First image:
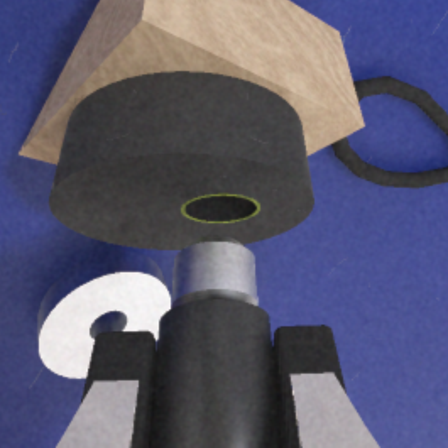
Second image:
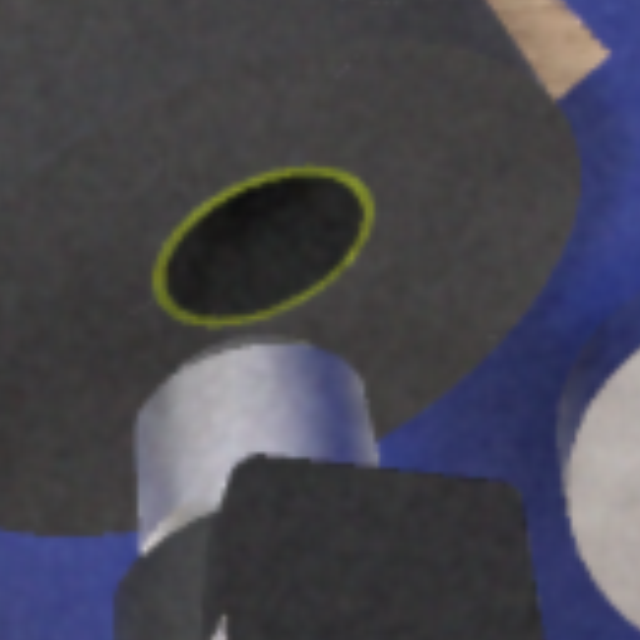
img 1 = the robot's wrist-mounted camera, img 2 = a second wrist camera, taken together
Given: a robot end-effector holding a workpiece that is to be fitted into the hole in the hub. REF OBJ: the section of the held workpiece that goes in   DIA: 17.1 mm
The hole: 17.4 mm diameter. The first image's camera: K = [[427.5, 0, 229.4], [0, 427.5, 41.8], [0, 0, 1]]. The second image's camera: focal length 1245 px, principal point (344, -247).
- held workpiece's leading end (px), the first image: (214, 249)
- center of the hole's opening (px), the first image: (220, 209)
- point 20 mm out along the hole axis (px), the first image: (222, 305)
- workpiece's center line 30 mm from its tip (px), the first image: (215, 433)
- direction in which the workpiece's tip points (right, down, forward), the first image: [-0.03, -0.62, 0.78]
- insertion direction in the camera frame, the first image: [-0.03, -0.75, 0.66]
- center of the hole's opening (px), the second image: (266, 248)
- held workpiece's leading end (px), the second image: (246, 384)
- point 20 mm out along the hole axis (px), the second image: (356, 482)
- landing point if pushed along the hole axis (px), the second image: (208, 271)
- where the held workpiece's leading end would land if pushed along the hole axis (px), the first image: (214, 202)
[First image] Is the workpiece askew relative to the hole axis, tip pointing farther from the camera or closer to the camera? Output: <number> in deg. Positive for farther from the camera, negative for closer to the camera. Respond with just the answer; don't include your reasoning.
10.5
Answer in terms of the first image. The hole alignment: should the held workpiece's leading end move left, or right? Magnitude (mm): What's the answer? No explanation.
right, 1.6 mm
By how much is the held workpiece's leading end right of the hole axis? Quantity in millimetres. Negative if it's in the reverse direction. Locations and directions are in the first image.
-1.6
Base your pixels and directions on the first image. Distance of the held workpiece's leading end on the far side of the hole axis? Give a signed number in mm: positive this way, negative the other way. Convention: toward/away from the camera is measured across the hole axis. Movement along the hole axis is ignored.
-4.7
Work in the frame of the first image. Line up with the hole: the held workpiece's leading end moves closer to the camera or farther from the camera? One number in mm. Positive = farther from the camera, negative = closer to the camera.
4.7
